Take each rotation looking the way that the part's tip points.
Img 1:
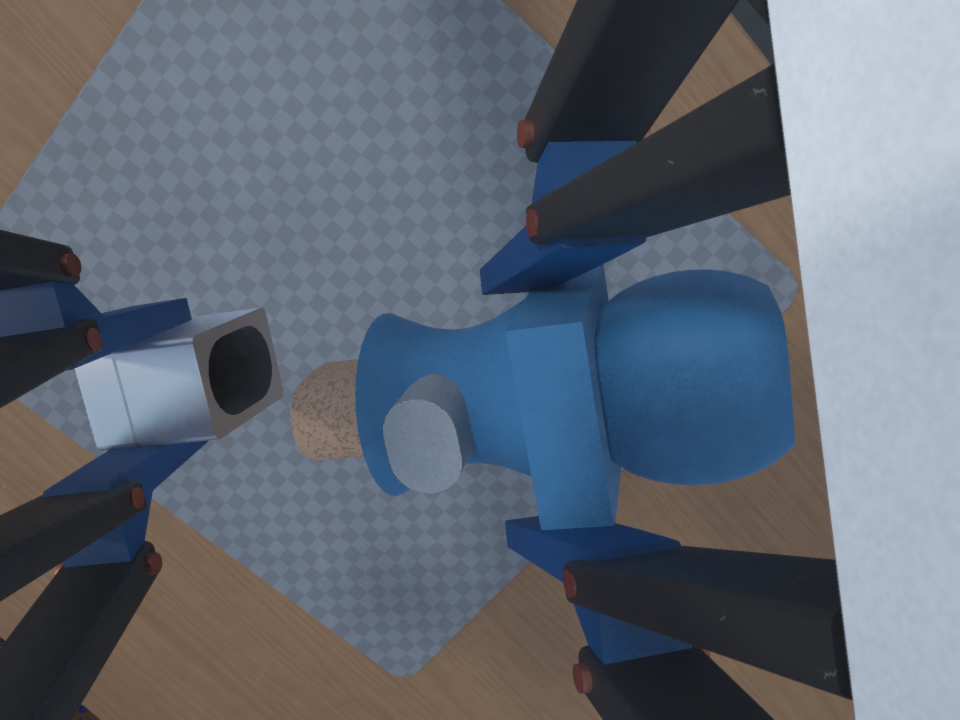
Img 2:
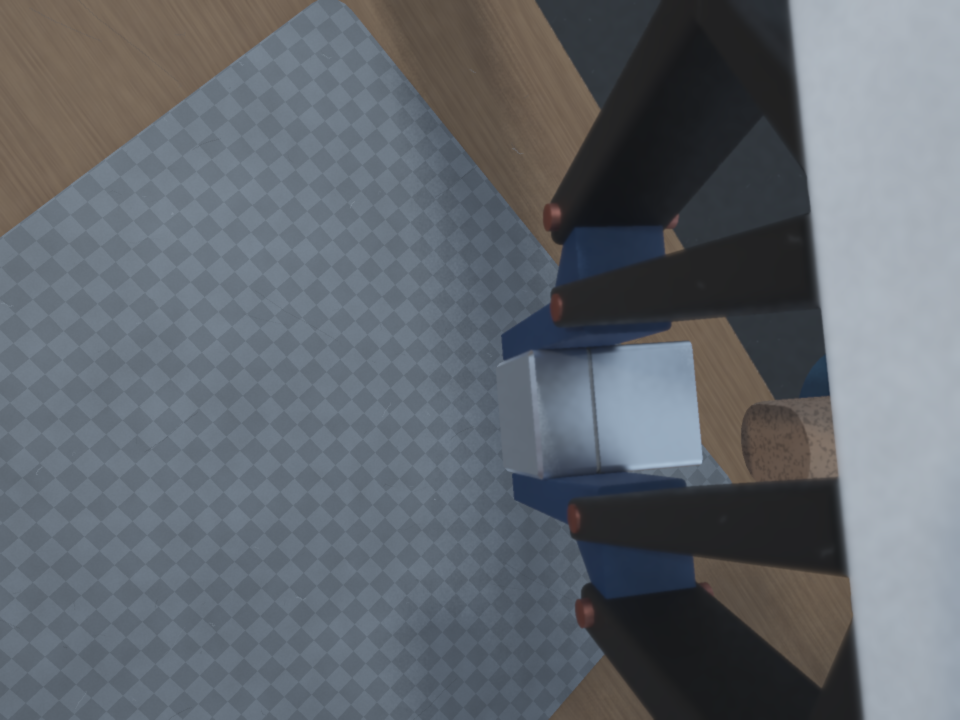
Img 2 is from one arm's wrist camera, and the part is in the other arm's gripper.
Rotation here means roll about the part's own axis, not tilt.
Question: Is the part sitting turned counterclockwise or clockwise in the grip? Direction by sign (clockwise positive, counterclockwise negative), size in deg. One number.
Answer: -20
